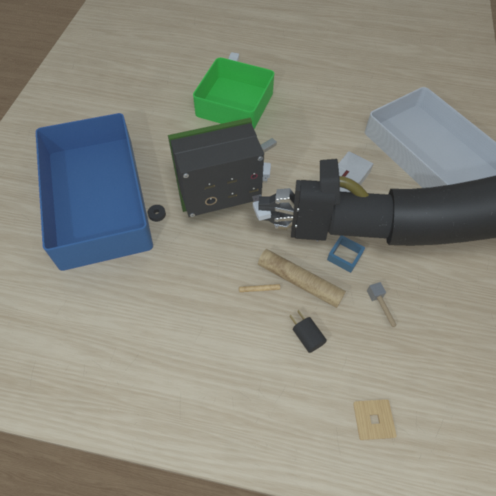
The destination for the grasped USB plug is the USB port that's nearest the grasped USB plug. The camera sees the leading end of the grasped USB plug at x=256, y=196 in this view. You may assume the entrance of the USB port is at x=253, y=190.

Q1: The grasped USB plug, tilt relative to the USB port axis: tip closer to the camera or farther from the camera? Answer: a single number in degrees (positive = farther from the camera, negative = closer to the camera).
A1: 3

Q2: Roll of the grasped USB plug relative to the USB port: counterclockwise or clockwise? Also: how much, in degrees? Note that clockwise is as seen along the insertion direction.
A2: Hard to tell from this view: probably between 17 degrees clockwise and 27 degrees counterclockwise. I'd look again from closer, or from another side.

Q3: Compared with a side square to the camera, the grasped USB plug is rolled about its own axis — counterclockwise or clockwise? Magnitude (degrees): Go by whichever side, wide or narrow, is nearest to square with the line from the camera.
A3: Hard to tell from this view: somewhere between 34 degrees clockwise and 10 degrees counterclockwise. A closer look or another angle would help.

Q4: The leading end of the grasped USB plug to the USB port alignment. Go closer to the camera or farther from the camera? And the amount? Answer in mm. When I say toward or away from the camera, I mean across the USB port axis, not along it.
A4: Can't tell exactly from this view: probably between 0.0 mm and 10.0 mm farther. A closer look or another angle would help.
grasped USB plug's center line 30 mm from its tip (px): x=263, y=213
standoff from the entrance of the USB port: 13.1 mm
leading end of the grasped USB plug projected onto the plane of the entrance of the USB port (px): x=253, y=188
